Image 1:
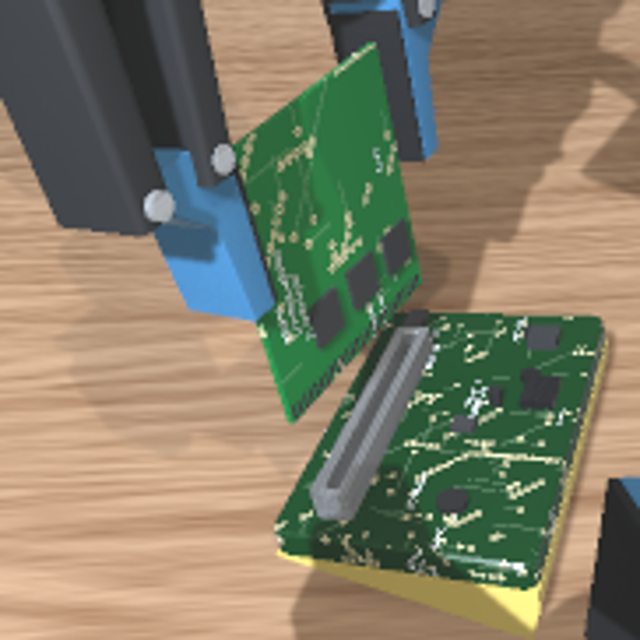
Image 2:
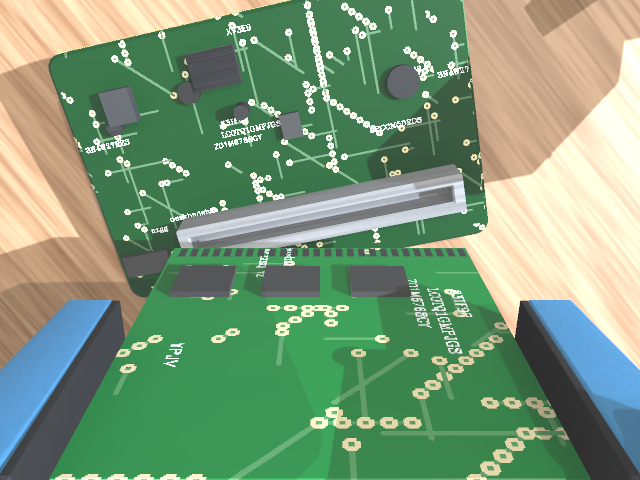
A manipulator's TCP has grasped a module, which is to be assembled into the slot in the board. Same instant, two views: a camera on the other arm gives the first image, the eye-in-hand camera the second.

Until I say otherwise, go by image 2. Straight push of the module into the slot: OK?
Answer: Not yet. Twist the module 12° counterclockwise, as seen from its tail end. Then push it straight in.
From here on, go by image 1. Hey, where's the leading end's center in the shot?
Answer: (360, 348)
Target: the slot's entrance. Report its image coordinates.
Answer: (374, 402)
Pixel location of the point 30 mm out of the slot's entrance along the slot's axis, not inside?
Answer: (346, 290)
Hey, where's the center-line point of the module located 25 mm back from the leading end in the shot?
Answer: (335, 248)
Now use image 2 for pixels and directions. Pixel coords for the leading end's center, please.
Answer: (319, 251)
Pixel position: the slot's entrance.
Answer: (320, 220)
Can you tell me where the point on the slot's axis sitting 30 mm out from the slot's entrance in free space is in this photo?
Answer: (320, 288)
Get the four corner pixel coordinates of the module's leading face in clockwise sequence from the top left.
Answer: (178, 247), (461, 247), (460, 255), (179, 255)
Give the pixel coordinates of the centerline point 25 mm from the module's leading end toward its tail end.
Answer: (319, 321)
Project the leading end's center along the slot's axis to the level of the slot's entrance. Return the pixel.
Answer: (319, 221)
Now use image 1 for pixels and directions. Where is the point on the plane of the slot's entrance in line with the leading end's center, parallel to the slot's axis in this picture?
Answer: (373, 402)
